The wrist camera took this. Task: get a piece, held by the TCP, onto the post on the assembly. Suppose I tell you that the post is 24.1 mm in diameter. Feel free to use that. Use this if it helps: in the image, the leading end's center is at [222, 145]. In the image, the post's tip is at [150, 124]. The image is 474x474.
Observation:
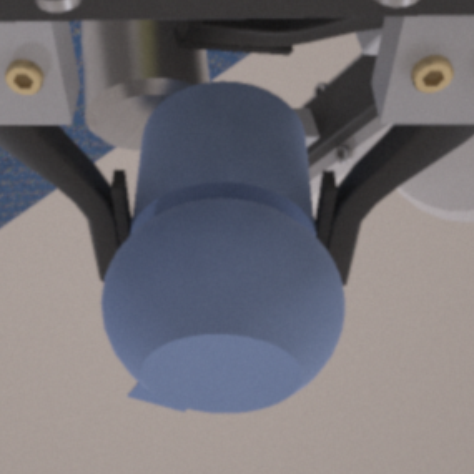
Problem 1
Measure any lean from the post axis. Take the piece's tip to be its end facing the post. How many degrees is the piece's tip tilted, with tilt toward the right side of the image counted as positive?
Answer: 6°

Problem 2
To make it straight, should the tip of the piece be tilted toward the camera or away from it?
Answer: The tip should be tilted 19° toward the camera.

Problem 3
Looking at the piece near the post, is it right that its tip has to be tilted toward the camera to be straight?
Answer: Yes

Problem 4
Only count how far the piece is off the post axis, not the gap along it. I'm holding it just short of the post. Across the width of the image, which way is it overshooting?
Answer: To the right.

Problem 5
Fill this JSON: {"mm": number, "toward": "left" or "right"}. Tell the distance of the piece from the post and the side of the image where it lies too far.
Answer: {"mm": 13.0, "toward": "right"}
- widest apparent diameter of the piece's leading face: 163 px
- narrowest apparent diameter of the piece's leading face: 120 px
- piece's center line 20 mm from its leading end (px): [222, 228]
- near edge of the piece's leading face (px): [222, 79]
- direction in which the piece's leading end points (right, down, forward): [0.06, -0.75, 0.66]
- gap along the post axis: 6.1 mm
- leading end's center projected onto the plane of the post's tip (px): [219, 116]
